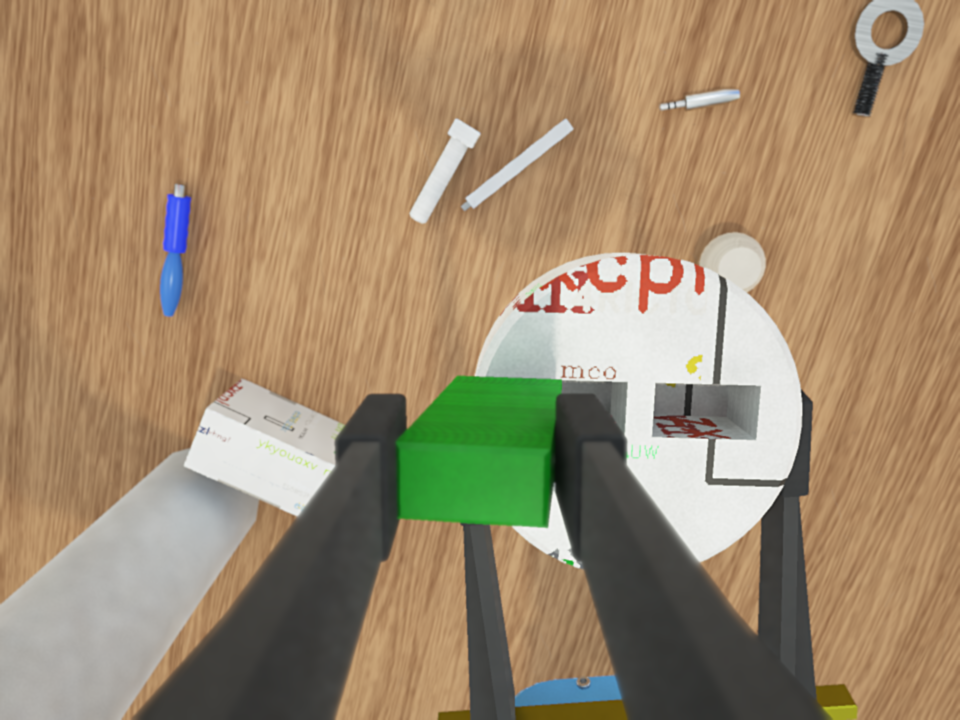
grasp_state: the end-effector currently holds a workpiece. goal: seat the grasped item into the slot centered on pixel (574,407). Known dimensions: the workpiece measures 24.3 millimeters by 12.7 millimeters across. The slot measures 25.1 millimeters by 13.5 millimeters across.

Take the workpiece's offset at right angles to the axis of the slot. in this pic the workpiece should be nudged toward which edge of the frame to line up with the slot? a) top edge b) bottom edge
b
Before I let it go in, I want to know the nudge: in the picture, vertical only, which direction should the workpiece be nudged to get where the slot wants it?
Down
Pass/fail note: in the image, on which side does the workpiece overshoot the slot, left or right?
Left
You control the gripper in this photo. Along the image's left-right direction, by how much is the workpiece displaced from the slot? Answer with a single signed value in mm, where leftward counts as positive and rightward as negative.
+15.7 mm
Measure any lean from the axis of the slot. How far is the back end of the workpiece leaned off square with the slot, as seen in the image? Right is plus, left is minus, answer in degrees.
-7°
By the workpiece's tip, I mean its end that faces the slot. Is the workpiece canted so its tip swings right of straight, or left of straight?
Right
